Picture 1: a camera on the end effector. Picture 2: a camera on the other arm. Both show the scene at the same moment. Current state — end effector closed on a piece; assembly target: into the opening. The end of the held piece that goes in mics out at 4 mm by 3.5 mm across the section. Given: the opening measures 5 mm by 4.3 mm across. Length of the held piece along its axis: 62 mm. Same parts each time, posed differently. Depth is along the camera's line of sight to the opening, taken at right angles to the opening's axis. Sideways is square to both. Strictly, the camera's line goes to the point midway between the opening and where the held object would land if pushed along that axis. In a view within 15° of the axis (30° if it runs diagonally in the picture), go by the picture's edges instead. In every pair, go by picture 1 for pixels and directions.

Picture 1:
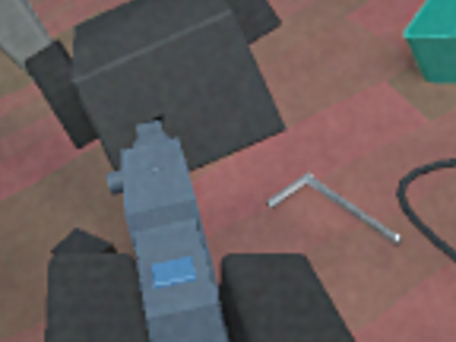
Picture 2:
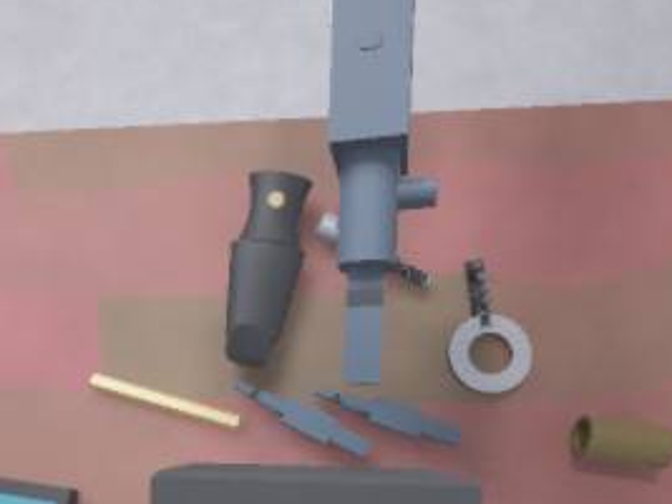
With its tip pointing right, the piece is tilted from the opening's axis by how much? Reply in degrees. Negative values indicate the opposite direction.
1.0
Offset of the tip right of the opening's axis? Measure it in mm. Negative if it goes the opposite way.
-1
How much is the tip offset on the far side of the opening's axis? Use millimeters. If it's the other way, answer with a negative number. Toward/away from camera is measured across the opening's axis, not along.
-3
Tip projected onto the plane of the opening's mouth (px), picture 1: [145, 110]

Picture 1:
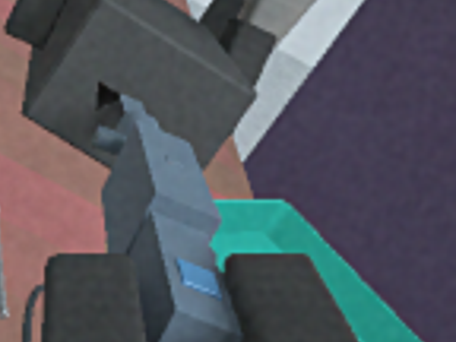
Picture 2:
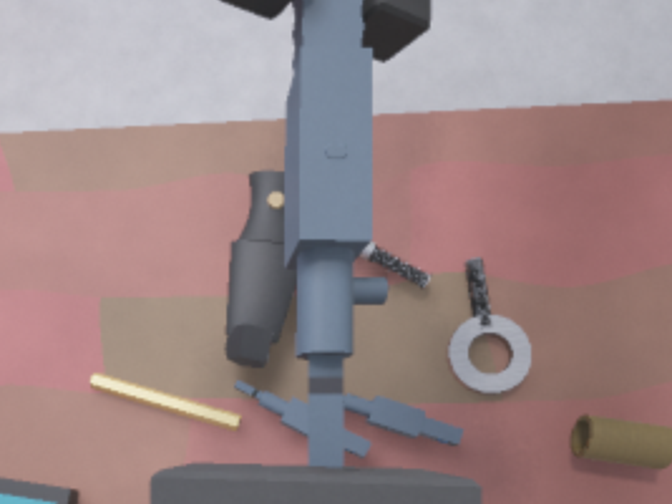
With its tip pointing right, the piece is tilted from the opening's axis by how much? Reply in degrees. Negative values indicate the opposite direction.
-0.3
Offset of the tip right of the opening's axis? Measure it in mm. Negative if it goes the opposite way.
3
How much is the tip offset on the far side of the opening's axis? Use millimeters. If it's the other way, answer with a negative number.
2
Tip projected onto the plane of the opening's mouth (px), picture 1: [128, 103]

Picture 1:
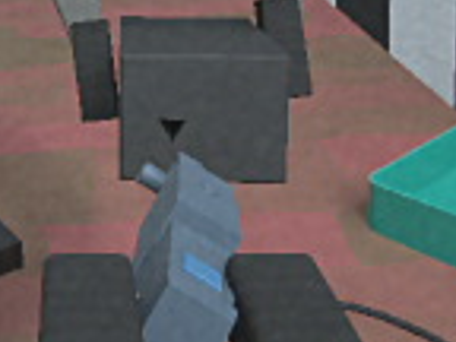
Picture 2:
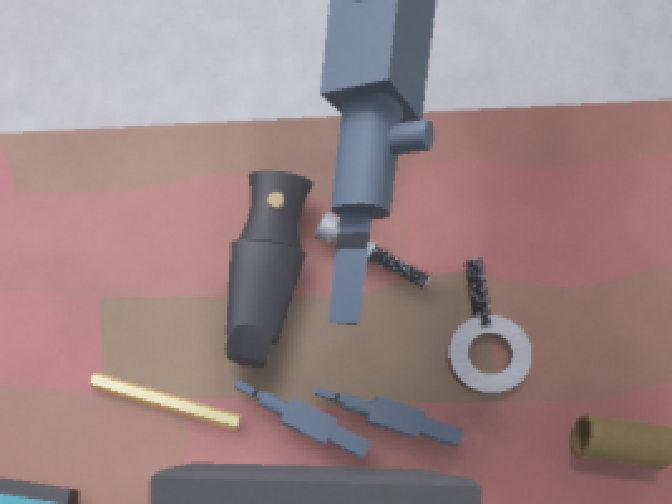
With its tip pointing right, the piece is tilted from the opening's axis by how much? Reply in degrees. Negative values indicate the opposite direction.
3.5
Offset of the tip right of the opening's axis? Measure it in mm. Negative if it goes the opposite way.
1
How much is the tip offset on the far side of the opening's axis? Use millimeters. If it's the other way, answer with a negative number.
1
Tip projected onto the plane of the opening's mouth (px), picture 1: [178, 132]

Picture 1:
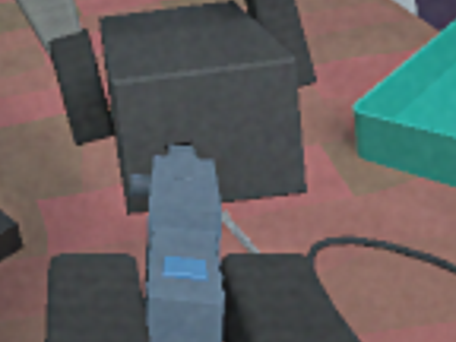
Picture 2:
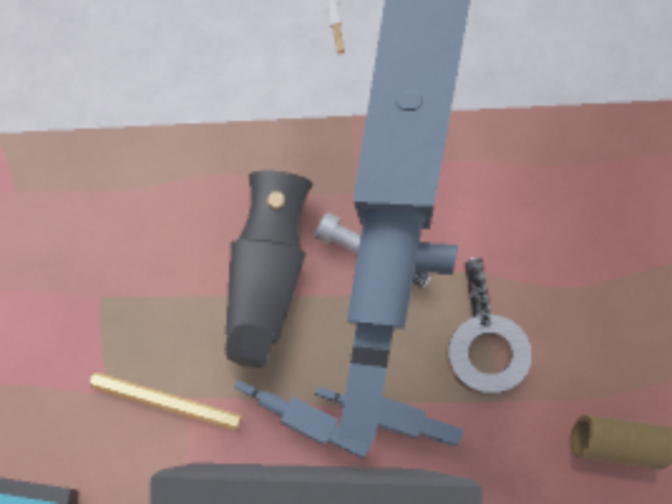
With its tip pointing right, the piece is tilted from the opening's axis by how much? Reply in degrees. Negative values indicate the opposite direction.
5.1
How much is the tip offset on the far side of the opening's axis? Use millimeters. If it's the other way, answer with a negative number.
-1
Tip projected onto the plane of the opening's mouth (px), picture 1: [178, 143]
